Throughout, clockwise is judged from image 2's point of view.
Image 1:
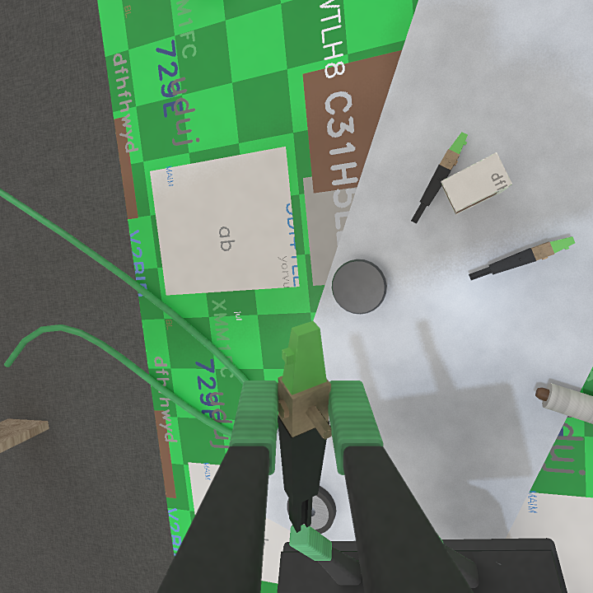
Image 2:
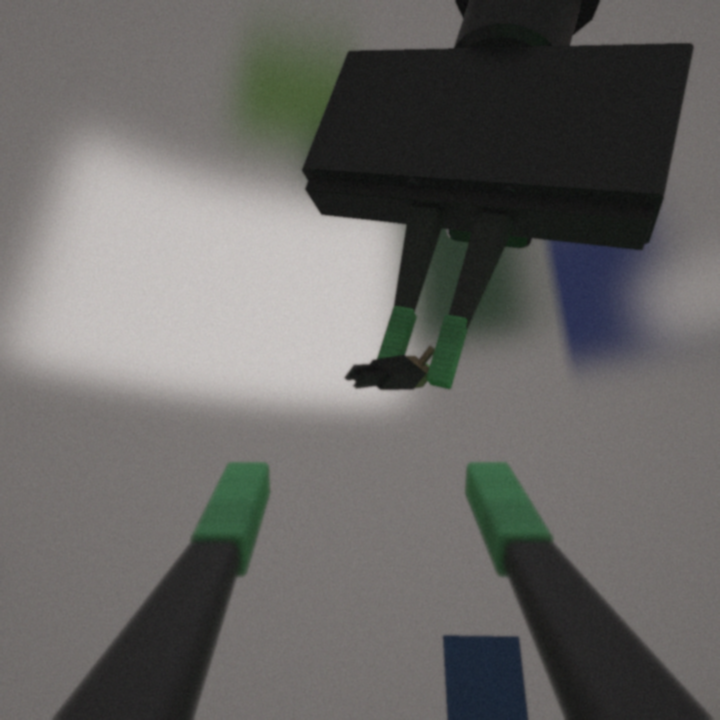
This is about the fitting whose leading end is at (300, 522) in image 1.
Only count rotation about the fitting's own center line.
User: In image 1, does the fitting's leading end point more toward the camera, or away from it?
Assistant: away
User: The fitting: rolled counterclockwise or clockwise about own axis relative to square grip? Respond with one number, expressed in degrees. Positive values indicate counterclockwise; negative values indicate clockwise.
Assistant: -27
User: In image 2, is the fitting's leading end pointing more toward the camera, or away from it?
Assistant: toward
